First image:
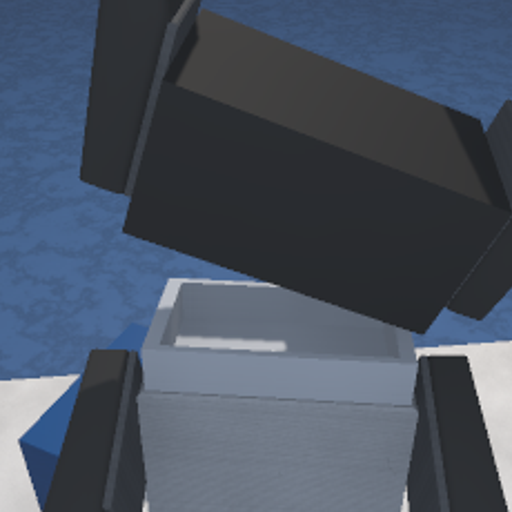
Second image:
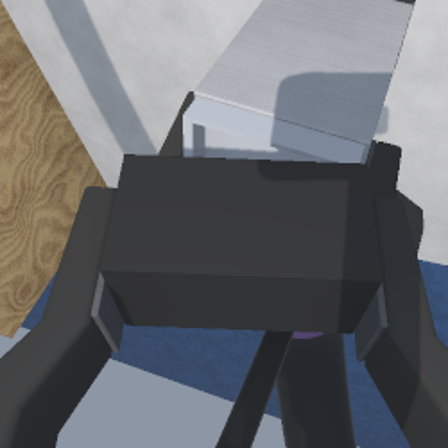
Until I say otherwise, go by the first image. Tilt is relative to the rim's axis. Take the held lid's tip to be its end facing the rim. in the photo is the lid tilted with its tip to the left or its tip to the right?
left
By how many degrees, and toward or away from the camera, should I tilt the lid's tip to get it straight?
11 degrees, toward the camera.
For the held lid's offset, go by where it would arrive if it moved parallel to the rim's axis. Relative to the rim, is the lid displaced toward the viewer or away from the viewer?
Away from the viewer
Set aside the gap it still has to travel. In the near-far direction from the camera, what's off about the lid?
It's too far from the camera.
